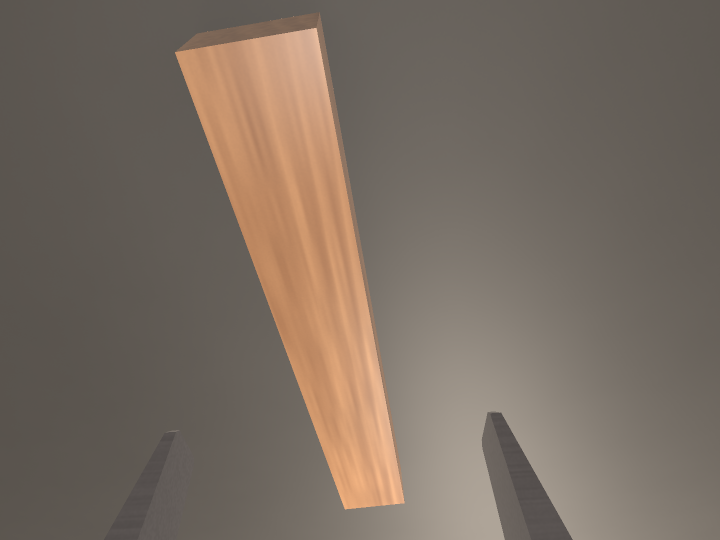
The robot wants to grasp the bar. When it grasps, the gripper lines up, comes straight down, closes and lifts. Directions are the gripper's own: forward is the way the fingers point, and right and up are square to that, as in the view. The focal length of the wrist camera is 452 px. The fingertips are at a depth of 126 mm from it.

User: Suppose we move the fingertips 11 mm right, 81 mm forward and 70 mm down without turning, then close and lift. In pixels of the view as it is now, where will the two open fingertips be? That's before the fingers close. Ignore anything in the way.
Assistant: (289, 372) and (450, 362)

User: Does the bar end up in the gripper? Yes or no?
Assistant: Yes
